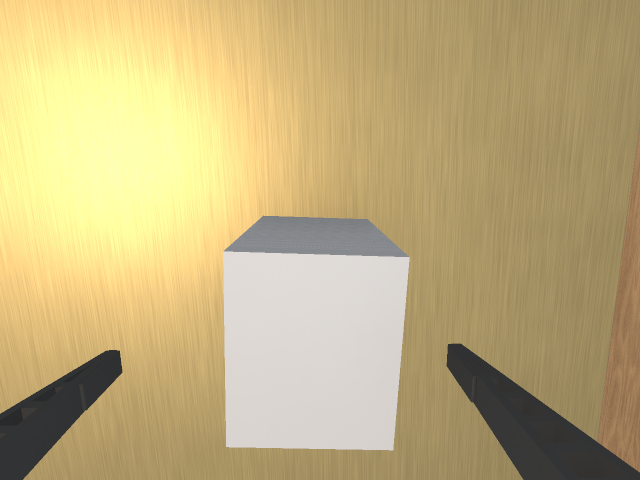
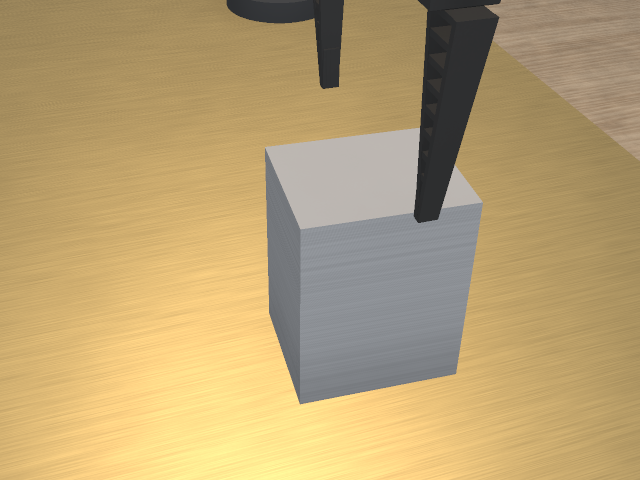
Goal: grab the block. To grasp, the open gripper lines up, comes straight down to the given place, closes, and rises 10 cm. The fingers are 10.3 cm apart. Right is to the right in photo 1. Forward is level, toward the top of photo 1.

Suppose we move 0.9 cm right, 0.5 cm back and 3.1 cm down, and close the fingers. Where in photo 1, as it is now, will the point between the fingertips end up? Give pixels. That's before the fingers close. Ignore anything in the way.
[313, 331]

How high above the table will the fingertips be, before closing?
7.0 cm

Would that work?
Yes.

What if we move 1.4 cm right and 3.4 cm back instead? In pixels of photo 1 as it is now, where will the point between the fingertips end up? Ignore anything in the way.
[330, 451]

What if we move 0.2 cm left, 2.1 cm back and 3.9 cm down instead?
[288, 355]

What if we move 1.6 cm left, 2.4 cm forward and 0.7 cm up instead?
[226, 294]

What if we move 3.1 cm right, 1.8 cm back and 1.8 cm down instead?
[372, 377]
